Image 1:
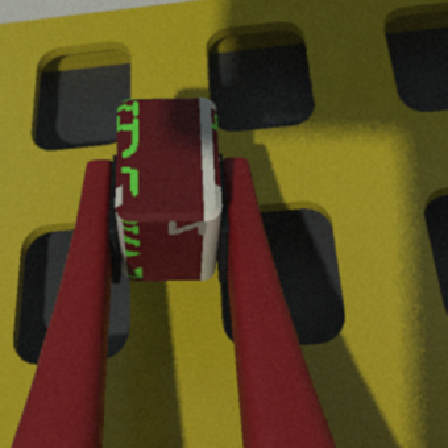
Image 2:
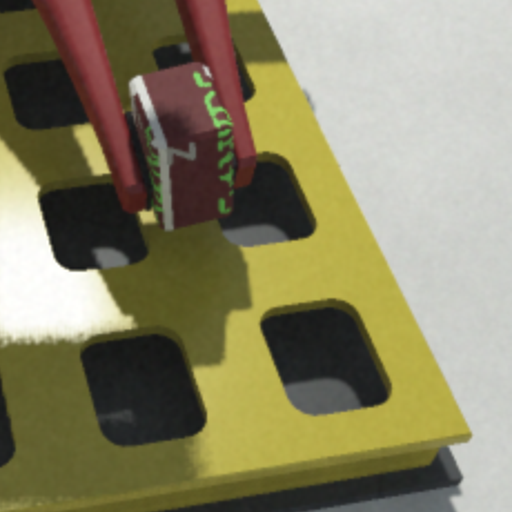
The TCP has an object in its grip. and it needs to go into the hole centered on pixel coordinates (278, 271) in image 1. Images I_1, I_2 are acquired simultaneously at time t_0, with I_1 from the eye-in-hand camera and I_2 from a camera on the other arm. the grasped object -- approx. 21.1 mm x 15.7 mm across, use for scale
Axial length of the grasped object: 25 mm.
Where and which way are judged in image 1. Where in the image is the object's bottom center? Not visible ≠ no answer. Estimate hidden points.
(168, 223)

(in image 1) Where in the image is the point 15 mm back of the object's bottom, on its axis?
(168, 184)

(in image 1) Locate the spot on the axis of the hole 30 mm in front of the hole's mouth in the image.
(264, 191)

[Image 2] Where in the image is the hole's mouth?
(92, 221)

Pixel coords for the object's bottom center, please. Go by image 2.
(184, 190)

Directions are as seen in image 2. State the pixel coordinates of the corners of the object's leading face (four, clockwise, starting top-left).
(141, 166), (203, 151), (230, 215), (164, 231)

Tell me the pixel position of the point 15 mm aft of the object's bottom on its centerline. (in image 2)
(181, 139)

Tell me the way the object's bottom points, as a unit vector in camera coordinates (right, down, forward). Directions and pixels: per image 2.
[0.17, 0.60, 0.79]

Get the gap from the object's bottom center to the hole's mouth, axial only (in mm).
11.9 mm

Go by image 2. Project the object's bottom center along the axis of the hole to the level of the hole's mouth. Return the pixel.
(177, 227)

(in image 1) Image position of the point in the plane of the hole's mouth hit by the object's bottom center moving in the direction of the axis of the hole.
(179, 252)

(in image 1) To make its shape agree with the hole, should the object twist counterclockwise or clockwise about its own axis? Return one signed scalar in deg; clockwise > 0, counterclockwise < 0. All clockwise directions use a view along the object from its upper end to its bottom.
0

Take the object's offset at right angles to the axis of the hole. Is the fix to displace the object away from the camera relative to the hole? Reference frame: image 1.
No

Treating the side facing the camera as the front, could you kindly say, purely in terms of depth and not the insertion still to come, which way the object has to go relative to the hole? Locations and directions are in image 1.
Toward the front

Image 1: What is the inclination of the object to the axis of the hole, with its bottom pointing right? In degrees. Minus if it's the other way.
-8

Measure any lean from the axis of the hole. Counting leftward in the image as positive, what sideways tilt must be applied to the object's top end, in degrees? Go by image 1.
8°

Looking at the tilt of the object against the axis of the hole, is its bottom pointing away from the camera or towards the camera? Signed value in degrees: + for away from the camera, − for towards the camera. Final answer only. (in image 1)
4

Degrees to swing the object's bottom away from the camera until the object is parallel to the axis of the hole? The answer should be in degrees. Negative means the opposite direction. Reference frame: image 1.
-4

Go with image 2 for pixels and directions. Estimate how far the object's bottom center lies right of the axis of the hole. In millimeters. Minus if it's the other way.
18.5

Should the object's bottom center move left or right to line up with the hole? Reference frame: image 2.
Left

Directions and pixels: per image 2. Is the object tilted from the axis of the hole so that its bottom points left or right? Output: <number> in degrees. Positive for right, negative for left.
9

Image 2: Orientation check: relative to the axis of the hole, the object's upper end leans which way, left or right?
Left
